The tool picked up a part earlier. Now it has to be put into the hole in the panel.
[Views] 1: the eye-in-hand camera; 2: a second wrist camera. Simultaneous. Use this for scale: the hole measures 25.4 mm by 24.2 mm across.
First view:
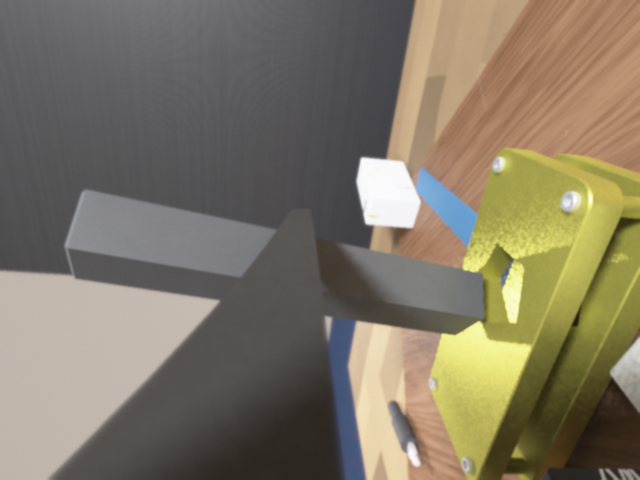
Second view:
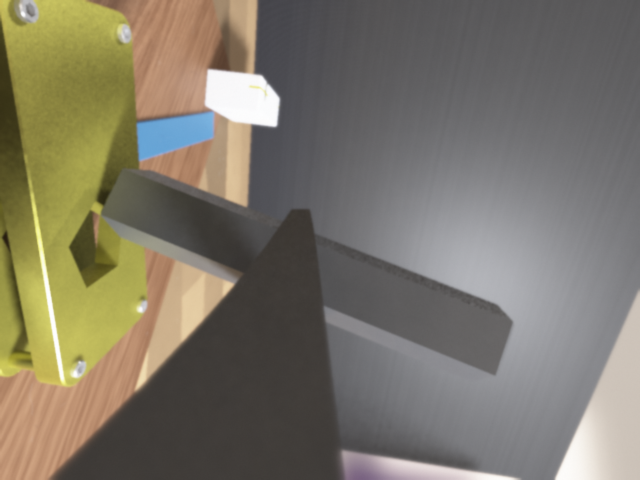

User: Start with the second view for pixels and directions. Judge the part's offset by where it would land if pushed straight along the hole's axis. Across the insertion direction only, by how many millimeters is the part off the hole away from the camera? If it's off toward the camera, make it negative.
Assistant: +4.4 mm

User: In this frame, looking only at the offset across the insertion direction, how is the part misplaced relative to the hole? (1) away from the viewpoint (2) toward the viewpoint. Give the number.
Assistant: 1

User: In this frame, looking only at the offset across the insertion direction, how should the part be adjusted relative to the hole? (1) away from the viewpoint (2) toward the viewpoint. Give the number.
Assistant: 2

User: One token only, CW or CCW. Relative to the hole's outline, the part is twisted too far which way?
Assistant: CCW

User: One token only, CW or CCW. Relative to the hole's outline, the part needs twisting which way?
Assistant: CW

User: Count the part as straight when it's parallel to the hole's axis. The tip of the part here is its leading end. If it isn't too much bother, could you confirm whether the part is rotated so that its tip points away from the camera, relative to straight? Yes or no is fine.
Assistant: Yes

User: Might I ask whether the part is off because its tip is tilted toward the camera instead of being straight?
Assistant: No

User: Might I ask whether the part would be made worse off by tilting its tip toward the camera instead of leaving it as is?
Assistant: No

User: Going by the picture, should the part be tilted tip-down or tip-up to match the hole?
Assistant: tip-down

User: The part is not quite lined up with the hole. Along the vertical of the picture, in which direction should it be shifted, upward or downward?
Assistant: Downward

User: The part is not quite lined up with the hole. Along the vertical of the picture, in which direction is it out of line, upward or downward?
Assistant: Upward
